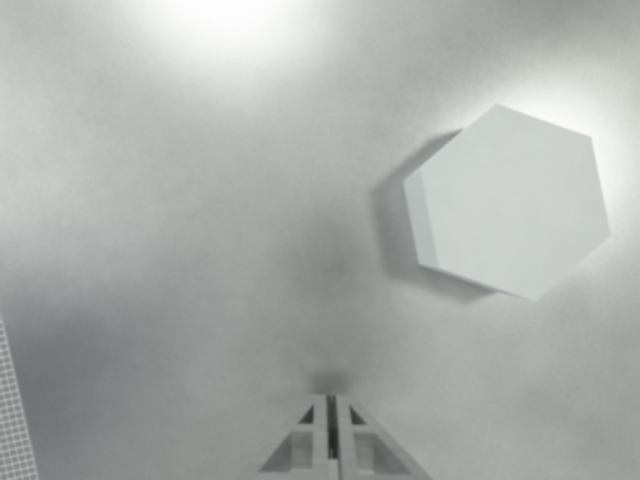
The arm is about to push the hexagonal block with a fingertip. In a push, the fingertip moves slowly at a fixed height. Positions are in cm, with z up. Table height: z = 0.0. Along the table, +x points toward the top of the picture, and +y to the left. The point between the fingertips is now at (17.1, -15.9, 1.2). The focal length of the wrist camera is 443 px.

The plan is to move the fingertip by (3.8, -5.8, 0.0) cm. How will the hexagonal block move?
It slides, and turns counterclockwise by about 20° (seen from above).
